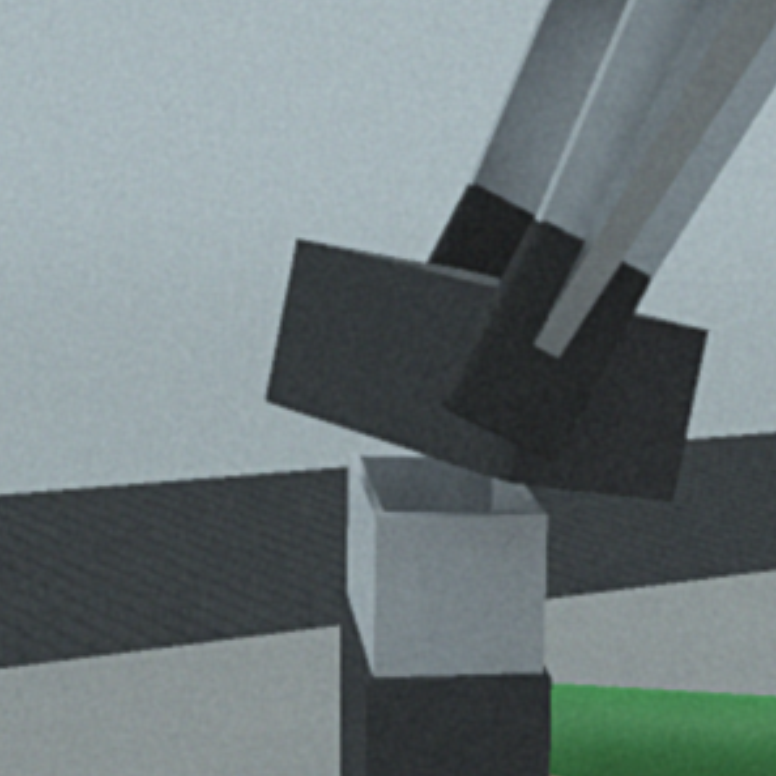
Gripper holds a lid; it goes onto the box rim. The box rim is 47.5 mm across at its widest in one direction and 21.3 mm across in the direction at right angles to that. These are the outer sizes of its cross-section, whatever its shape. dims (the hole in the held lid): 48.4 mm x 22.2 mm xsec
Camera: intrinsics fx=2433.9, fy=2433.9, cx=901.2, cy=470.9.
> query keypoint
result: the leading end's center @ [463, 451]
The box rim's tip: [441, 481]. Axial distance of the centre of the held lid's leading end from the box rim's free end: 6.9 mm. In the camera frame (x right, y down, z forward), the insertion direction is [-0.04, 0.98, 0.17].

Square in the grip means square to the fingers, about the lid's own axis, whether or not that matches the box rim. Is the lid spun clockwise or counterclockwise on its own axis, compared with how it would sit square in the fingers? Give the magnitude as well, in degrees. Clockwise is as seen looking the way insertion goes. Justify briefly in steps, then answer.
Across its leading end, its midline runs from [379, 440] to [542, 460]
Square in the fingers, that would run from [360, 432] to [563, 469]
So it's rolled about 30° counterclockwise
Answer: counterclockwise, 30 degrees
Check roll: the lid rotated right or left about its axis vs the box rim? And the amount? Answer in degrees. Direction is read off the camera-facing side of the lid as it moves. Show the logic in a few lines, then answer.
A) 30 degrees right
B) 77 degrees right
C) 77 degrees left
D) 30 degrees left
Across its leading end, its midline runs from [379, 440] to [542, 460]
Matched to the box rim, that would run from [360, 432] to [563, 469]
So it's rolled about 30° right
Answer: A
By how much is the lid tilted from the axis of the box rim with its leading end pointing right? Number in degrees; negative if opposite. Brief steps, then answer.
Leading end at [463, 451]
20 mm back along its center line: [494, 297]
If it were straight, that would be at [465, 294]
The difference has a component of 28.9 px right
At about 8.01 px/mm, that's 28.9 / 8.01 = 3.6 mm
Its tail end leans asin(3.6 / 20) = 10° that way, so its leading end points left
Answer: -10
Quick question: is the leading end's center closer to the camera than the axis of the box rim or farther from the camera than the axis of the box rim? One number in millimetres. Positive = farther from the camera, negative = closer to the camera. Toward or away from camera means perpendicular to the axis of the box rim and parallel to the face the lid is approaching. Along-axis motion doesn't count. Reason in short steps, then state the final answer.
Leading end at [463, 451], box rim at [441, 481]
Gap along the axis ≈ 6.9 mm
Pushed straight on, it lands at [462, 504]
Its miss has a component of 22.0 px closer to the camera
Scale that way ≈ 1.39 px/mm
Offset = 22.0 / 1.39 = 15.8 mm
Answer: -15.8
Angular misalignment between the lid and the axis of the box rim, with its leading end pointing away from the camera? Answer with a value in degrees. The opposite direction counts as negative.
-4
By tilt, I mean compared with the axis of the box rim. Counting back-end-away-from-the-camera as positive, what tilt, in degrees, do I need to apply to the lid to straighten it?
-4 degrees
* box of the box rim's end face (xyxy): [348, 452, 547, 516]
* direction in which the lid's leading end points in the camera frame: [-0.21, 0.98, 0.07]
